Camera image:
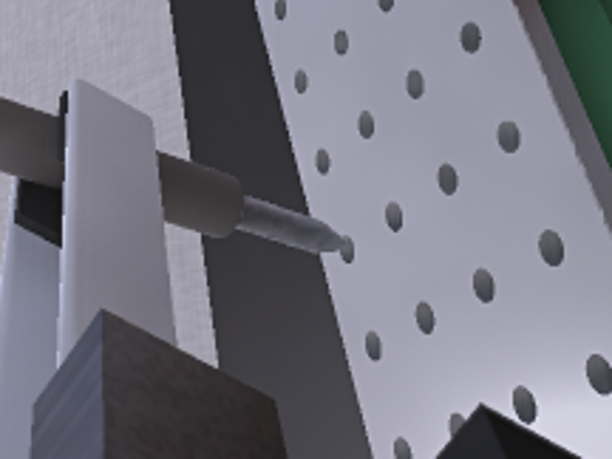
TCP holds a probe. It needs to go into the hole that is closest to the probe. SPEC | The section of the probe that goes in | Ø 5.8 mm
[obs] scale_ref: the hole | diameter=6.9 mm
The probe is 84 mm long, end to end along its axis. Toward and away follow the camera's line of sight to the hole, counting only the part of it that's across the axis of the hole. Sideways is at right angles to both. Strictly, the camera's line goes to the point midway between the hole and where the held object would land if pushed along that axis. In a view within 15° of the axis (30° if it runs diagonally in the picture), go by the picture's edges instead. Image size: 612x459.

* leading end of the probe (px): (350, 247)
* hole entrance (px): (551, 248)
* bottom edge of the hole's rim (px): (554, 266)
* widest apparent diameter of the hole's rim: 38 px
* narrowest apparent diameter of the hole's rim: 24 px
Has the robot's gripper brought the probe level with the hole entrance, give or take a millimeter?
no
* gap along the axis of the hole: 44.8 mm
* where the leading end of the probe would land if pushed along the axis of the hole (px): (545, 241)
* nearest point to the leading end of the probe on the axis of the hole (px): (355, 254)
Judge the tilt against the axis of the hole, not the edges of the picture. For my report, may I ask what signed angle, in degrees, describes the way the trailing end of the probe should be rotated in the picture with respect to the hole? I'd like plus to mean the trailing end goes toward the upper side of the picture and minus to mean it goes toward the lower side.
-13°
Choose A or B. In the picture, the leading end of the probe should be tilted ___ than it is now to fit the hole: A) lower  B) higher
B
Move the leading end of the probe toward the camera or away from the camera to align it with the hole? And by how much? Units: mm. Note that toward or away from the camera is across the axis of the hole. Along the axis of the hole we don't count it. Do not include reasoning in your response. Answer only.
1.3 mm toward
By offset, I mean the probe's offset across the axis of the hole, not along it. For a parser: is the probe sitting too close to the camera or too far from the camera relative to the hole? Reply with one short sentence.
It is too far from the camera.
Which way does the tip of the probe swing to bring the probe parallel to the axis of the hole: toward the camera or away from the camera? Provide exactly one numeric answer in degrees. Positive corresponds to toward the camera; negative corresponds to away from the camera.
14
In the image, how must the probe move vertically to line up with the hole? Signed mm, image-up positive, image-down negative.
-1.2 mm
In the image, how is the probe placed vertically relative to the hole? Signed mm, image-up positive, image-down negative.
+1.2 mm
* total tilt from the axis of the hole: 20°
